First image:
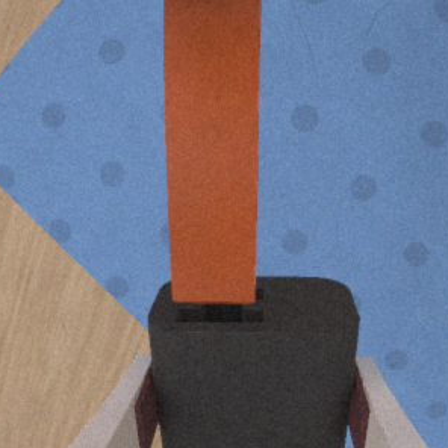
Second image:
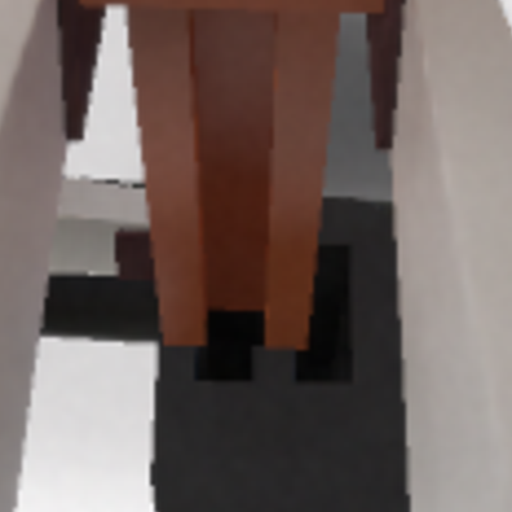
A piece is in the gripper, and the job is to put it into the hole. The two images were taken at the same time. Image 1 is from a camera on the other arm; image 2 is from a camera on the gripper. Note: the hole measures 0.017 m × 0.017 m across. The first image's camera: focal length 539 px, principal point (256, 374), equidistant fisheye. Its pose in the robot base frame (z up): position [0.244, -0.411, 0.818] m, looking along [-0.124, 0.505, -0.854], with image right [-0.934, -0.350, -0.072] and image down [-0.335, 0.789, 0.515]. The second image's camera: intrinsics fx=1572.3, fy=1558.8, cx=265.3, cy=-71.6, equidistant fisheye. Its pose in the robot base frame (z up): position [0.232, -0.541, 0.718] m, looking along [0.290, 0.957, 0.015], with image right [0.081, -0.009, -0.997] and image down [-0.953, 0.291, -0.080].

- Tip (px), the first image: (216, 288)
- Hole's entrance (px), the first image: (222, 303)
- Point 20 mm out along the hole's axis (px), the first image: (220, 209)
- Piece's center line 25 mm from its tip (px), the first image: (215, 162)
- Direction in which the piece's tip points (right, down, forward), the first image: [-0.02, 0.84, 0.54]
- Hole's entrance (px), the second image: (275, 311)
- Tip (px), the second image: (237, 286)
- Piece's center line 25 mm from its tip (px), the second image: (236, 183)
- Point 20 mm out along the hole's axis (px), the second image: (280, 233)
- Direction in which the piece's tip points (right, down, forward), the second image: [-0.01, 0.59, 0.80]
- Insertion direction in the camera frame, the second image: [-0.02, 0.60, 0.80]
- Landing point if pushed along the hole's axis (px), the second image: (237, 304)
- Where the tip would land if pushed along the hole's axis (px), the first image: (217, 312)

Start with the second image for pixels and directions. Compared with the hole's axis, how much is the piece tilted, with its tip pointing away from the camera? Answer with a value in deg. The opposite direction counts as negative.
1

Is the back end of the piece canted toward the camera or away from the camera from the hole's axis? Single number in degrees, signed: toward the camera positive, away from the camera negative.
1

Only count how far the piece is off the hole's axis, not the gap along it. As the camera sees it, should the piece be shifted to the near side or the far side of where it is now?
the near side

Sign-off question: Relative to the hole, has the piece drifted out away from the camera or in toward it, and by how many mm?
Out away from the camera, 1 mm

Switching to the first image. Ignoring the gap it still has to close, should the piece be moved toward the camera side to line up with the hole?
No

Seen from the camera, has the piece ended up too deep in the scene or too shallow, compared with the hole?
Too shallow

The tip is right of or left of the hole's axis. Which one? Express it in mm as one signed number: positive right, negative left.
-1
